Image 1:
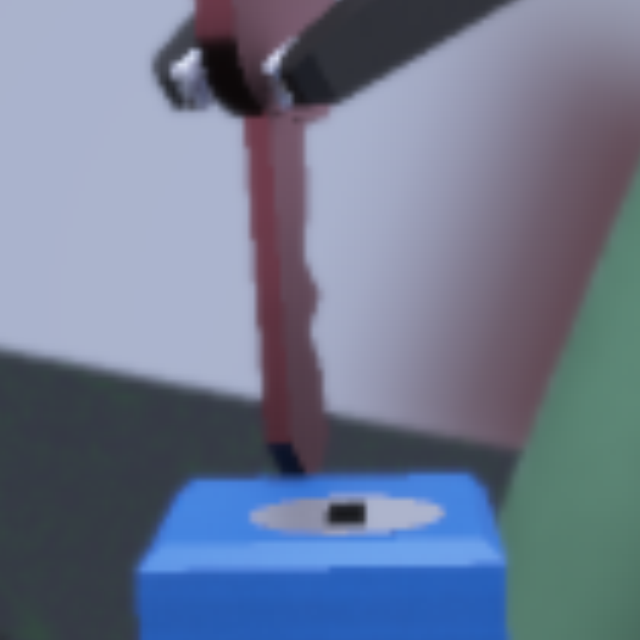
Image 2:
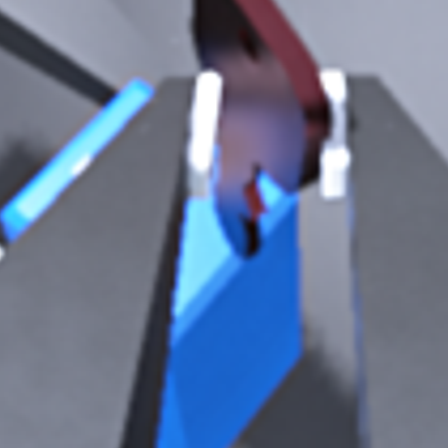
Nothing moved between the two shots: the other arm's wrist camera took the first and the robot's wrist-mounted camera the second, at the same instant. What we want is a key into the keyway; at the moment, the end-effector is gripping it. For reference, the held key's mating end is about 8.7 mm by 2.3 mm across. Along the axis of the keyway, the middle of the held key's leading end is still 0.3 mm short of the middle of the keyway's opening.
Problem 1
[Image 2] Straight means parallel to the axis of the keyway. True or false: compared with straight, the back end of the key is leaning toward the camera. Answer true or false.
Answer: true
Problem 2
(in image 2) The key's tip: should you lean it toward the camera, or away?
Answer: toward
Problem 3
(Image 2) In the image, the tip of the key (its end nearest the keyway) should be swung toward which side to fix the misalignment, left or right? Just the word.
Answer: right
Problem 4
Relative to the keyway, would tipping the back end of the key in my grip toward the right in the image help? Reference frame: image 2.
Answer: No
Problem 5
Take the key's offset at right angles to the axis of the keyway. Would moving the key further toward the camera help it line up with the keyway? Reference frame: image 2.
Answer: No
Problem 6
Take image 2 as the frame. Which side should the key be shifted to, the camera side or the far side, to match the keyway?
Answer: The far side, 9.6 mm.
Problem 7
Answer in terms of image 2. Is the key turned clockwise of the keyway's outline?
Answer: Yes.
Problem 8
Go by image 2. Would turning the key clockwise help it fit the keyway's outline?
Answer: No.
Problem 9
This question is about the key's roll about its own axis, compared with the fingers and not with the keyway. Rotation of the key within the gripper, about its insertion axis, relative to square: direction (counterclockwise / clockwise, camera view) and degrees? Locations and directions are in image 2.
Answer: counterclockwise, 32°
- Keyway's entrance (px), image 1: x=346, y=514
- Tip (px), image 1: x=300, y=474
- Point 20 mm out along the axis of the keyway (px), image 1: x=341, y=247
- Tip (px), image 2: x=235, y=240
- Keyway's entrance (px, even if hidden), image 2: x=121, y=194
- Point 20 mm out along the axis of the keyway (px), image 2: x=104, y=115
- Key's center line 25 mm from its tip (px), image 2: x=248, y=145
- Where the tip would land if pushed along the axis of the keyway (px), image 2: x=235, y=241
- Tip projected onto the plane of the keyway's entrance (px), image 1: x=301, y=478
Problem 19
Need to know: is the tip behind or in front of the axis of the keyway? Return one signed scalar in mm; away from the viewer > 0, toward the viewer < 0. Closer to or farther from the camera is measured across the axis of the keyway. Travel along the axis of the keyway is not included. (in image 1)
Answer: 16.1
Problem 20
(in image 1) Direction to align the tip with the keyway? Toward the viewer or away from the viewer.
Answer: Toward
